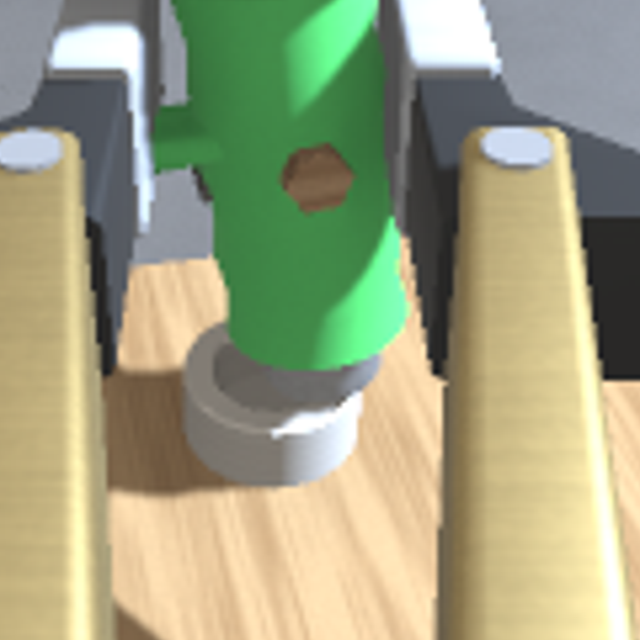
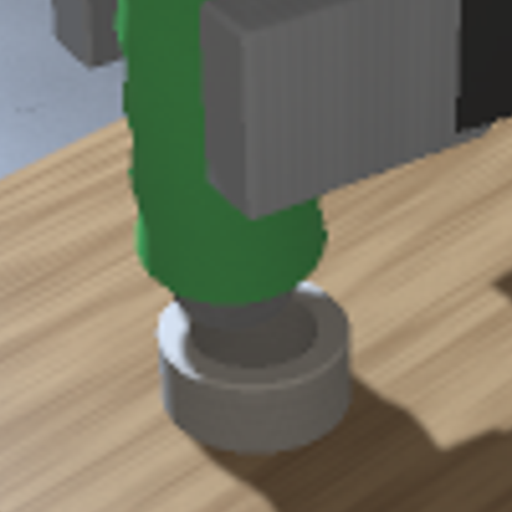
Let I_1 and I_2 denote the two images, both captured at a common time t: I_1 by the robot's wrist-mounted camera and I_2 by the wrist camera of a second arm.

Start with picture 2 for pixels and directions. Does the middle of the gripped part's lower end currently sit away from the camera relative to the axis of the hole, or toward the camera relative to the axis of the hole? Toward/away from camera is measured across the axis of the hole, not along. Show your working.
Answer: Picture 2: leading end at (232, 287), hole at (253, 326)
Picture 1: leading end at (322, 366), hole at (271, 366)
Let g be the gap along the axis, d the offset away from picture 2's camera, and s the offset to the right in picture 2
s ≈ -1.8 mm
In picture 2 it looks 3.7 mm out along the axis: 0.79 g + 0.61 d = 3.7
In picture 1 it looks 0.2 mm out along the axis: 0.73 g - 0.32 d - 0.6 s = 0.2
Solving: g = 0.9 mm, d = 4.9 mm
So: away
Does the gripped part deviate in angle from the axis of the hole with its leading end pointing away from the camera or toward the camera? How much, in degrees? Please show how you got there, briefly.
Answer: If it were straight, the gripped part would be seen about 54° from end-on
It's seen about 45° from end-on
Its top leans 54 - 45 = 9° toward the camera, so its leading end points away from the camera
So: away, 9°
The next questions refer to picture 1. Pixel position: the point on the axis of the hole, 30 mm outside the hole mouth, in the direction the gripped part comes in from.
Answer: (277, 120)
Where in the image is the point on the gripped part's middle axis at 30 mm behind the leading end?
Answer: (289, 106)
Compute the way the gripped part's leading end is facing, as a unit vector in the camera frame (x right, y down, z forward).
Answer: [0.15, 0.88, 0.45]
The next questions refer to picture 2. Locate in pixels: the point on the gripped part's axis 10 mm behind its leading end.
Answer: (229, 211)
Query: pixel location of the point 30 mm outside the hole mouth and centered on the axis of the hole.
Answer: (241, 49)
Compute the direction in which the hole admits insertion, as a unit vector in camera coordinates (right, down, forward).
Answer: [0.11, 0.86, 0.51]
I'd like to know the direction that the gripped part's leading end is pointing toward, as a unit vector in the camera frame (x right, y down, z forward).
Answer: [0.12, 0.77, 0.63]
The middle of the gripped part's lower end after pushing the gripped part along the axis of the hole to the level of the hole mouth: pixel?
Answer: (233, 296)
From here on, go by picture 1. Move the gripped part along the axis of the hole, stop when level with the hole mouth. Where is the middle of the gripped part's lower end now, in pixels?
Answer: (322, 373)
